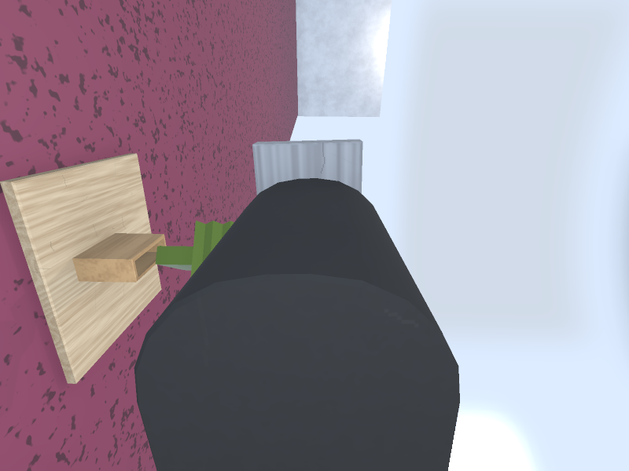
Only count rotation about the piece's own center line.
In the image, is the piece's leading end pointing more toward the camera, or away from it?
Away
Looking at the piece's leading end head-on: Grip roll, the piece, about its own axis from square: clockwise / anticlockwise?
Anticlockwise
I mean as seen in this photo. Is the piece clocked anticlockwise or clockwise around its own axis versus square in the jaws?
Clockwise
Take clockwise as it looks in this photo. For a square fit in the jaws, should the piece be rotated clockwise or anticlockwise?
Anticlockwise
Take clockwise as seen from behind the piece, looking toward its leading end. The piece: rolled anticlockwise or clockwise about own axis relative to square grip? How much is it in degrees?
Clockwise, 31.7°
